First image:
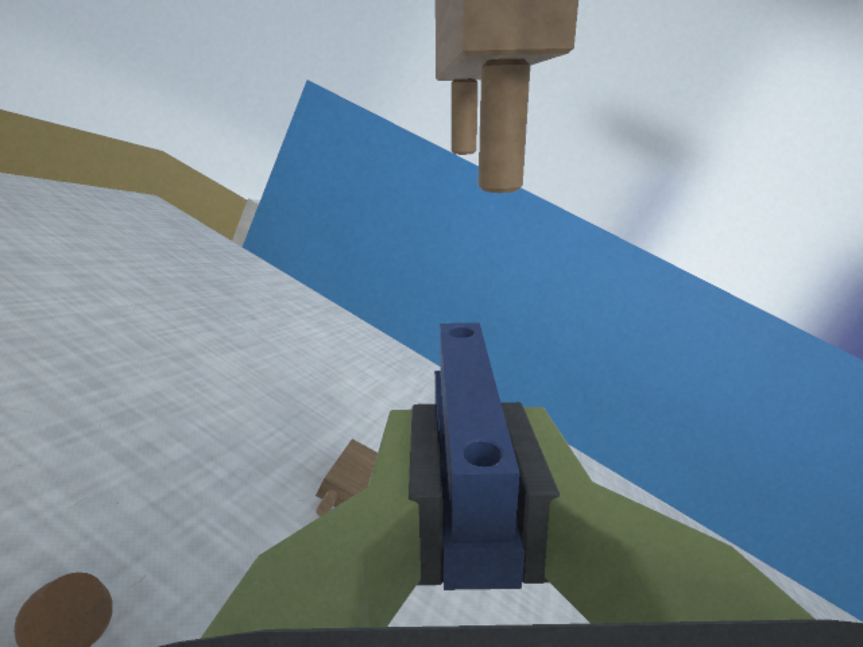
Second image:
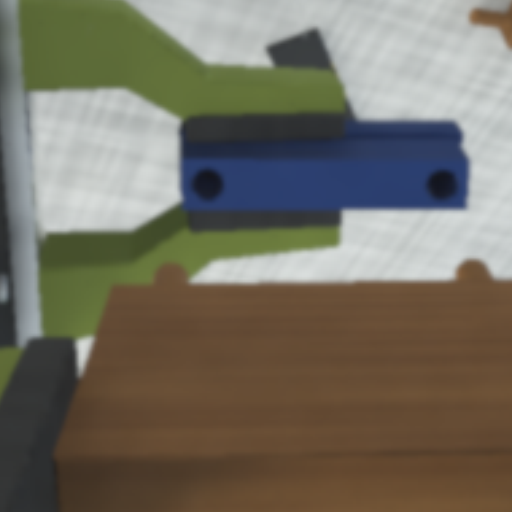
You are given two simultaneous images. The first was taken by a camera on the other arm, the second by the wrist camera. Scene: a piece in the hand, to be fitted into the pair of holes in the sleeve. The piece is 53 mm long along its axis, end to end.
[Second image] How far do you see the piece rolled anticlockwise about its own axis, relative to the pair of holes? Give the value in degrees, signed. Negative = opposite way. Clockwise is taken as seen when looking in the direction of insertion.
1

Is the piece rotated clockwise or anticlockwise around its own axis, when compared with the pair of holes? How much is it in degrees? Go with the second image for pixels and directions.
anticlockwise, 1°

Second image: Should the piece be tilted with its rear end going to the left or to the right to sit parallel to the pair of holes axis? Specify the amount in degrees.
0°

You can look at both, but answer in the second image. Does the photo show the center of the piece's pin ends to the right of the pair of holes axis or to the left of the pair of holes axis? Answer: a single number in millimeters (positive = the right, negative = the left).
-3.2

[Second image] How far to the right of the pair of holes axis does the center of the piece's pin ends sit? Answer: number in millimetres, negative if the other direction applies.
-3.2
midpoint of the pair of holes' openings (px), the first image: [469, 379]
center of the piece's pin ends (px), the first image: [477, 167]
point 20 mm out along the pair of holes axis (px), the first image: [471, 285]
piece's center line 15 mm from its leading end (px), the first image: [479, 59]
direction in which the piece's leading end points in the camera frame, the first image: [0.02, 0.91, 0.42]
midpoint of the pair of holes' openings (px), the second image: [325, 185]
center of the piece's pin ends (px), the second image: [321, 274]
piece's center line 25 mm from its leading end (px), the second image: [334, 357]
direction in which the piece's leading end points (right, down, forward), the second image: [-0.02, -0.31, 0.95]
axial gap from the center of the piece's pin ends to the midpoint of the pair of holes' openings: 41.2 mm
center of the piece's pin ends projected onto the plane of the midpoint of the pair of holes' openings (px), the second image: [308, 185]
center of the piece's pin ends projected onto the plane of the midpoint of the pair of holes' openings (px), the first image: [471, 387]

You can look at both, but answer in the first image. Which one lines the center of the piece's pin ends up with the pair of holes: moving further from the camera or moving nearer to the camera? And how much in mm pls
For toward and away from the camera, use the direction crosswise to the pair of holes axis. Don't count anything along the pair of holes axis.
further, 3.2 mm
